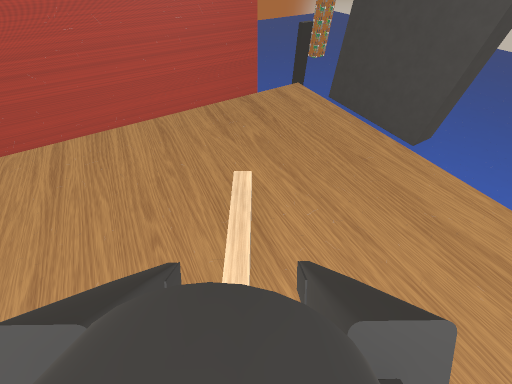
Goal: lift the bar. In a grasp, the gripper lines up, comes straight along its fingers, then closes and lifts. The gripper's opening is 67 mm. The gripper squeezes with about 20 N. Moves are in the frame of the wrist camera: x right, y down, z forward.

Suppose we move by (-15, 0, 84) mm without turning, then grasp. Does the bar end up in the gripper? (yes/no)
yes

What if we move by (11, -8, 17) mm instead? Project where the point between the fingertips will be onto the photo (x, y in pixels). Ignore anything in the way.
(257, 252)

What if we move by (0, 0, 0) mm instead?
(238, 275)
